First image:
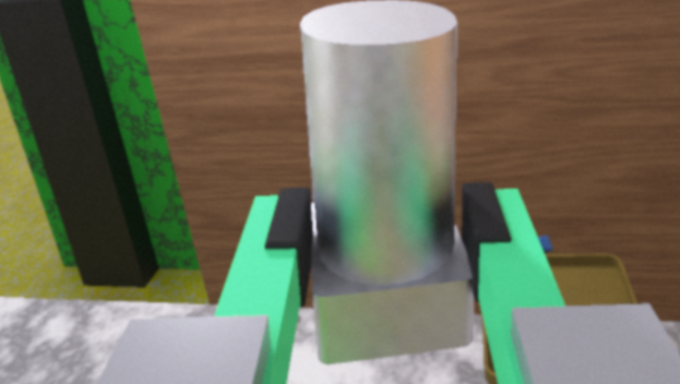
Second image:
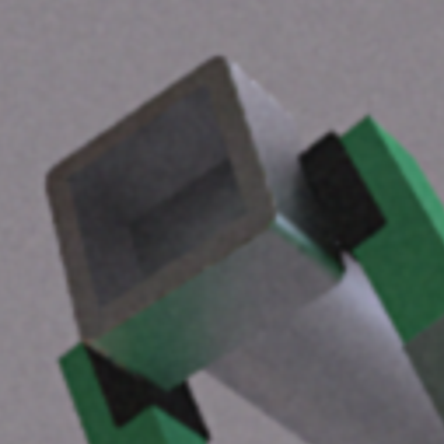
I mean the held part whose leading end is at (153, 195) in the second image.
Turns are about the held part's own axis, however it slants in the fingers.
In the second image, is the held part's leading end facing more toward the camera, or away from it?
toward

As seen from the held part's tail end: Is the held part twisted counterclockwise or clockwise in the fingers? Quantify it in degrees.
counterclockwise, 7°
